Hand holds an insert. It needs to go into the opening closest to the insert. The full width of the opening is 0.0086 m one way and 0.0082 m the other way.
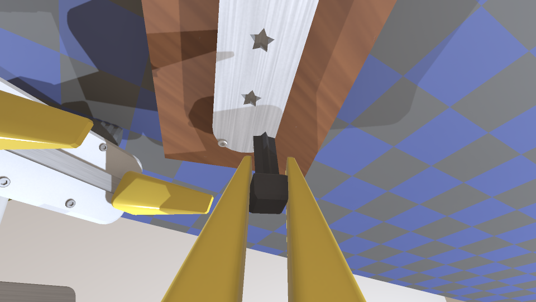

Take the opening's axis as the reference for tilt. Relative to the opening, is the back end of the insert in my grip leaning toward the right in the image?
Yes

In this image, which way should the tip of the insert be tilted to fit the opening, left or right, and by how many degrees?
Right, 6 degrees

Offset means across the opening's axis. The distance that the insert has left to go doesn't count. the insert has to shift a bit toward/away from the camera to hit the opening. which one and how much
away, 1 mm

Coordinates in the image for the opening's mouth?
(250,98)

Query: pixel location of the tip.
(263,139)

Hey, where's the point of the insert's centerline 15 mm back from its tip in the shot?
(266,174)

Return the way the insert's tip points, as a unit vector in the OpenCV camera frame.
[-0.07, -0.75, 0.65]

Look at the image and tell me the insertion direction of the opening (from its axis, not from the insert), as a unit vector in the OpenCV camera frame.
[0.03, -0.74, 0.67]

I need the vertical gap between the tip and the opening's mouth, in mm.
24

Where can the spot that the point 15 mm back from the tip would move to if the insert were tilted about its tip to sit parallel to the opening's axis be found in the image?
(261,173)

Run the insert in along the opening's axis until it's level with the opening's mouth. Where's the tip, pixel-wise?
(265,97)
